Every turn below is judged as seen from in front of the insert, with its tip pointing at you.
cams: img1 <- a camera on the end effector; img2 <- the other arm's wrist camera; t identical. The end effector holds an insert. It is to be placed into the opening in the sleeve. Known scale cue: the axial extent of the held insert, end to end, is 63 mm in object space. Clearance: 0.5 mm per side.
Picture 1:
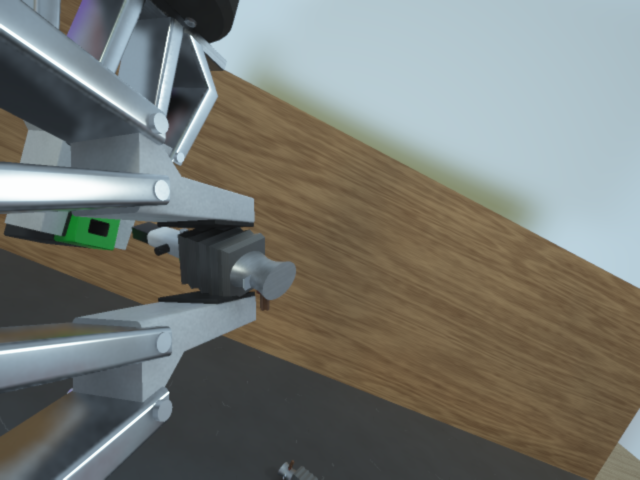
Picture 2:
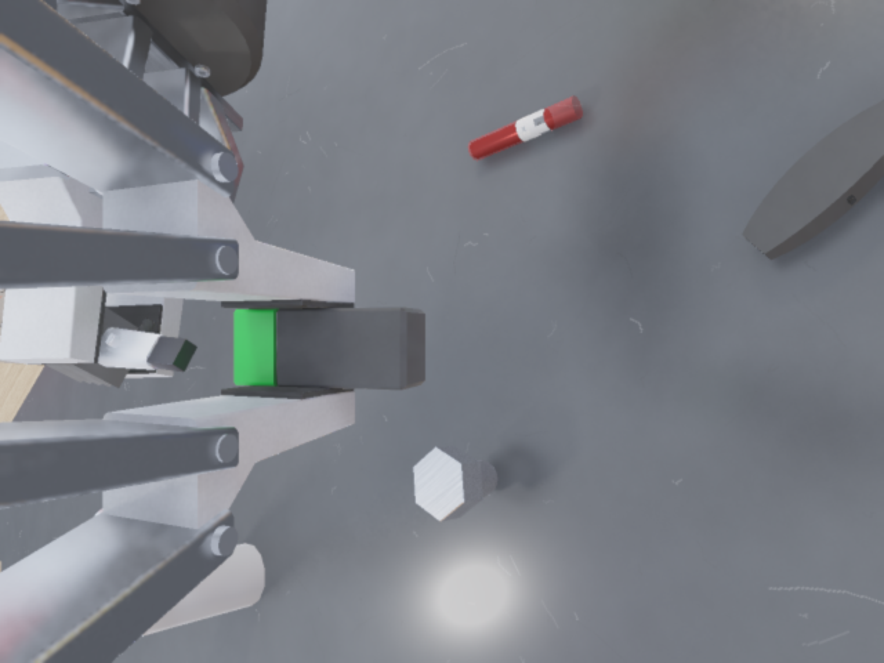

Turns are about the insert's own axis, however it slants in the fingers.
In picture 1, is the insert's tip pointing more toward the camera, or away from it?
Away
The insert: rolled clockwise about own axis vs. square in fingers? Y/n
Yes
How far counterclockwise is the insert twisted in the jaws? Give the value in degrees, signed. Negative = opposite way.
-17.7
